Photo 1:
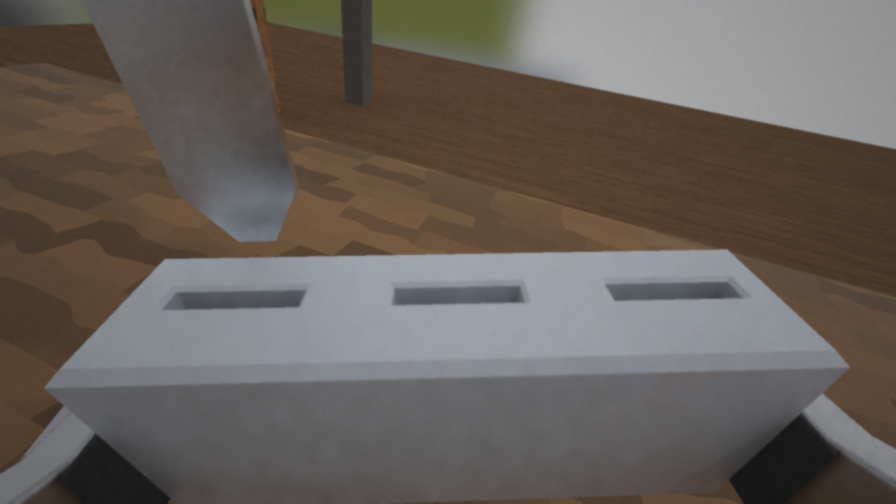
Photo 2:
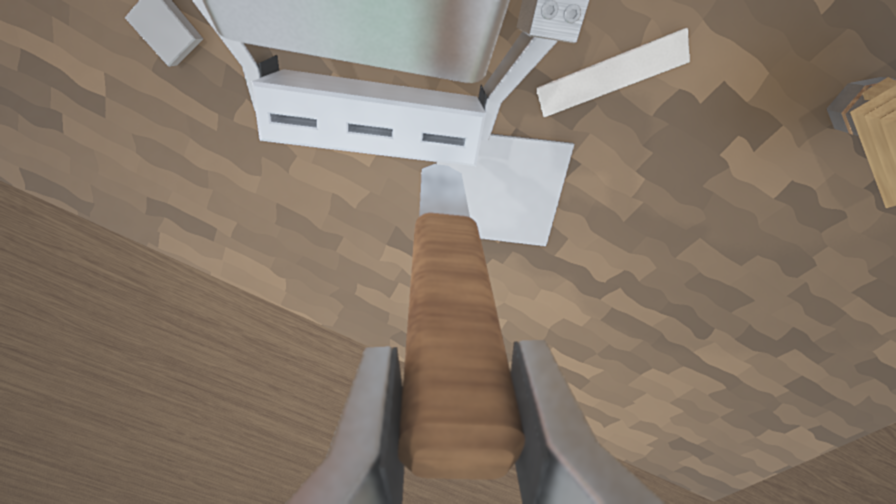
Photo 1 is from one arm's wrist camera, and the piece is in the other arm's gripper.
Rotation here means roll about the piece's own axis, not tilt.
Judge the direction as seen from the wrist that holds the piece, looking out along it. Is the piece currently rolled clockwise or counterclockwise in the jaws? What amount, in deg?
9 degrees clockwise
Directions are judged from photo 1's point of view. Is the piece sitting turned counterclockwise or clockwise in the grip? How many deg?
9 degrees clockwise
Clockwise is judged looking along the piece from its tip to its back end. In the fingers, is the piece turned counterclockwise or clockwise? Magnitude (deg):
9 degrees counterclockwise
